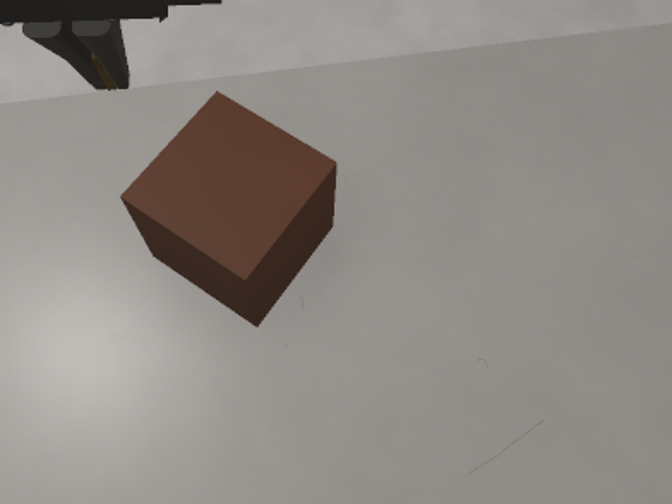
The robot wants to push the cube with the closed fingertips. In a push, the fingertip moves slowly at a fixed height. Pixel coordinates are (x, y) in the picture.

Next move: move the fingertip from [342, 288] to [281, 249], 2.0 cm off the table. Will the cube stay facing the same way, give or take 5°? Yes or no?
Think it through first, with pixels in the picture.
In the picture, it goes mostly left.
The center of mass is at [237, 213]. Projected to the push's height, it's at [239, 222].
The push's line passes through the center of mass.
Pushing left, through the center of mass, slides it with almost no turn.
Answer: Yes
